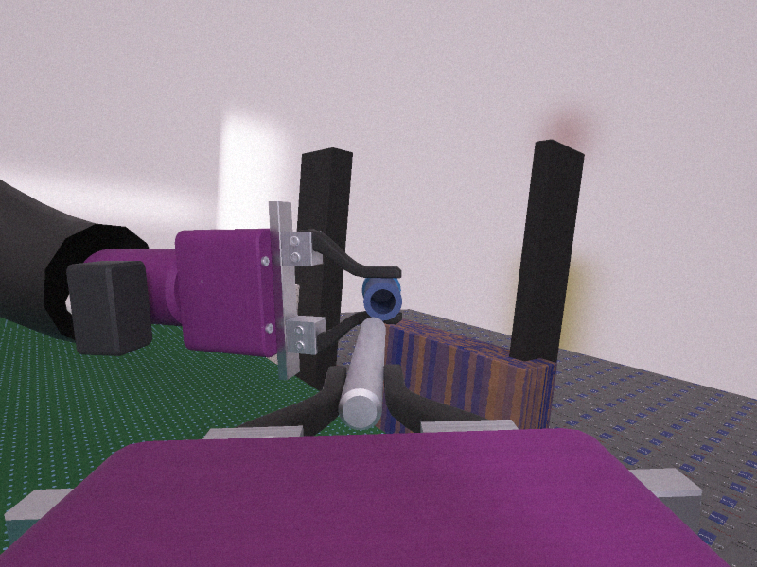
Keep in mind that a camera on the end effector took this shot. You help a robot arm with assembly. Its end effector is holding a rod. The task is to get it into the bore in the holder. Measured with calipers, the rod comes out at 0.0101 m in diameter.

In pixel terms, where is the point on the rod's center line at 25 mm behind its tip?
(370, 346)
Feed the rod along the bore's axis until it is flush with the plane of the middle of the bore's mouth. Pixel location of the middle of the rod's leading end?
(373, 319)
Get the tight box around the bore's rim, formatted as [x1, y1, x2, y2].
[370, 289, 395, 314]
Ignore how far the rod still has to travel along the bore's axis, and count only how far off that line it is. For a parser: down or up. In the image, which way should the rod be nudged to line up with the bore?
up
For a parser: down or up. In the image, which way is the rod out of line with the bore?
down
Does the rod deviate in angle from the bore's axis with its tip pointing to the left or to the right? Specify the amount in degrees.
2° right
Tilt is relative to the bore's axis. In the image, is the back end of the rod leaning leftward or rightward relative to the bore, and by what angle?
Leftward, 2°
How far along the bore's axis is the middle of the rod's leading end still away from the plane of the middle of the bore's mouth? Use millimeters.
Unclear from nearly end-on: about 8 to 27 mm. A side view would help.
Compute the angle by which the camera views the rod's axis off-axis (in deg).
15
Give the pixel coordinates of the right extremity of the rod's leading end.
(382, 328)
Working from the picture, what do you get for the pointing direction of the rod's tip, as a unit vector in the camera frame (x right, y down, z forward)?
[0.03, -0.14, 0.99]
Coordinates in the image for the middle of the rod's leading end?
(373, 328)
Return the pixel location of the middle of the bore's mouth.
(382, 301)
